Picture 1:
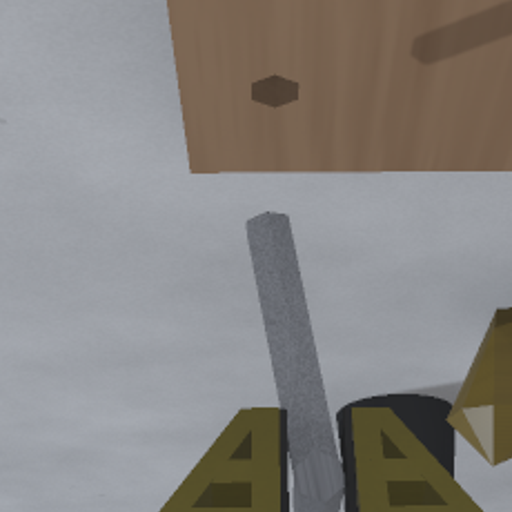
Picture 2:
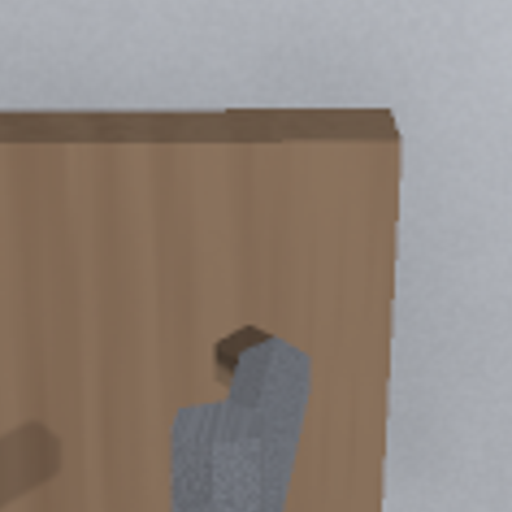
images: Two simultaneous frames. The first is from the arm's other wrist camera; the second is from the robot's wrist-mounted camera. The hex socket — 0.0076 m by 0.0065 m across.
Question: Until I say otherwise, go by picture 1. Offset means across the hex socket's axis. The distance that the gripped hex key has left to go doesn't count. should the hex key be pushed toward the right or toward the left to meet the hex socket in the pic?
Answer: toward the right
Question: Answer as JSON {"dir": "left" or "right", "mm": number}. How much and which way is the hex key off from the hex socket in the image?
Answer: {"dir": "left", "mm": 1.3}
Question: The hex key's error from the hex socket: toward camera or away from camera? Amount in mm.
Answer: Away from camera, 6.5 mm.
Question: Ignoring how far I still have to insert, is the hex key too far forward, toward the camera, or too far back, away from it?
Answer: It's too far back.
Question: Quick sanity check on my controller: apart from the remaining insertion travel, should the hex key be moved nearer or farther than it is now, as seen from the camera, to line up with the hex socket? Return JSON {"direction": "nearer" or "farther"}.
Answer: {"direction": "nearer"}
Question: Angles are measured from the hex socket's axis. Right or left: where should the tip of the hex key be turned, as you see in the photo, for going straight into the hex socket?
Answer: right
